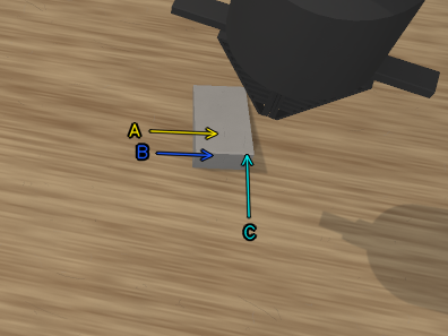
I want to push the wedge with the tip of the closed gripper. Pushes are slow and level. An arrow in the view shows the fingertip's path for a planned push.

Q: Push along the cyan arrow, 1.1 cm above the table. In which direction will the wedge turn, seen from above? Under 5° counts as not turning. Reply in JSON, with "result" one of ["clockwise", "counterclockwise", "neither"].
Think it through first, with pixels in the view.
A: The push goes from (248, 217) to (247, 155).
In the view, it goes mostly up.
The center of mass is at (221, 132).
The push's line passes right of the center of mass.
Pushing up, right of the center of mass, turns it counterclockwise.
Answer: {"result": "counterclockwise"}
